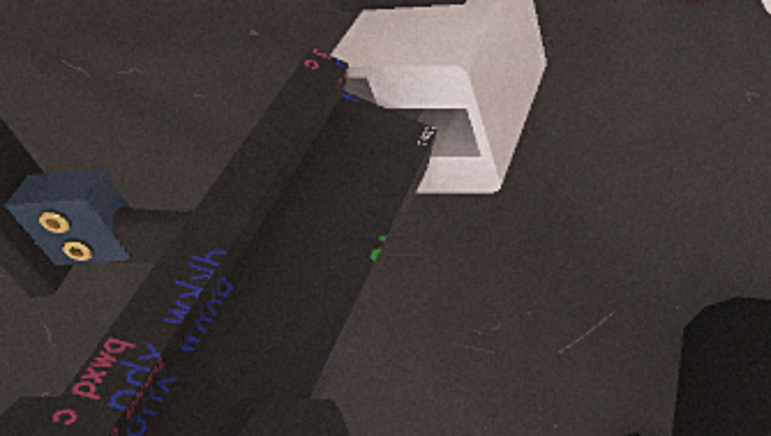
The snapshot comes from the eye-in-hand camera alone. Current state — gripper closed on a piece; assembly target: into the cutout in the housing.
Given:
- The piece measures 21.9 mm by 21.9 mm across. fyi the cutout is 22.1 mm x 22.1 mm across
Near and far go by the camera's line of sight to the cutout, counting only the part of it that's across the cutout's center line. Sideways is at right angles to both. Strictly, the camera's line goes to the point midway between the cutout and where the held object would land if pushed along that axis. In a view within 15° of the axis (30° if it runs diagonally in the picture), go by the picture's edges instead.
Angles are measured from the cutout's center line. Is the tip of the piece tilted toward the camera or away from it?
toward
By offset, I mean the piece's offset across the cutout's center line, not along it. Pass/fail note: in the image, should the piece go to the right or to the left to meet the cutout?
To the right
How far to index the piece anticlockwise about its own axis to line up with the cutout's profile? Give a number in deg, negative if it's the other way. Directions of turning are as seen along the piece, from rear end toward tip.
29
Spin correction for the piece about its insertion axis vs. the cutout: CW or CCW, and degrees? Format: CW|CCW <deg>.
CCW 29
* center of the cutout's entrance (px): [414, 133]
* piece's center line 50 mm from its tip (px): [253, 331]
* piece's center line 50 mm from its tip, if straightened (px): [253, 322]
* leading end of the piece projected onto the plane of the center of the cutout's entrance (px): [374, 118]
